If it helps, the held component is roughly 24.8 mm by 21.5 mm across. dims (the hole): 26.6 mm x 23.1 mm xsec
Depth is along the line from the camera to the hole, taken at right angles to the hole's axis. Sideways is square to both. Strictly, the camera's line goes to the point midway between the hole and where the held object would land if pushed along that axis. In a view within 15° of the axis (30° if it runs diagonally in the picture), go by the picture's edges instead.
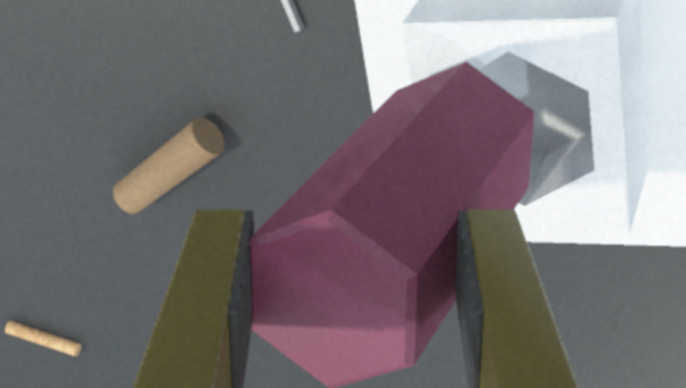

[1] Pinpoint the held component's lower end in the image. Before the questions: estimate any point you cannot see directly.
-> [464, 136]
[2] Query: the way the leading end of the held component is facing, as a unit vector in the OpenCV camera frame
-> [0.37, -0.43, 0.82]
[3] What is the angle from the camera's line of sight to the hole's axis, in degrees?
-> 30°
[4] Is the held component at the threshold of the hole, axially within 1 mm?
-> no
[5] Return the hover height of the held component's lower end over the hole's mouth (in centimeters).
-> 0.58 cm
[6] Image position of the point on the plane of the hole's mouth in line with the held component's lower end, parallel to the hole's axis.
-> [473, 119]
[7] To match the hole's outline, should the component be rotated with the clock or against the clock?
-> against
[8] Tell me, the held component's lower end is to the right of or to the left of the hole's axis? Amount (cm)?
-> left, 0.68 cm
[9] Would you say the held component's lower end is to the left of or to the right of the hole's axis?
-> left
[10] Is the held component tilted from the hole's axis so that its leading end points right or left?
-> right
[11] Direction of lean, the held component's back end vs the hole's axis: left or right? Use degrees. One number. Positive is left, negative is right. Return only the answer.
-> 5
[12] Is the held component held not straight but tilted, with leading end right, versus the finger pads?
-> yes
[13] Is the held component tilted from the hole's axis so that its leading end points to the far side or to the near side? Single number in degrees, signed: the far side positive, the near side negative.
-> 3
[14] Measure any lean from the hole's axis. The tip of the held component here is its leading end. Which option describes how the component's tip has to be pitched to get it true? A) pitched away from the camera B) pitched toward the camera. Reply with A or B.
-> B
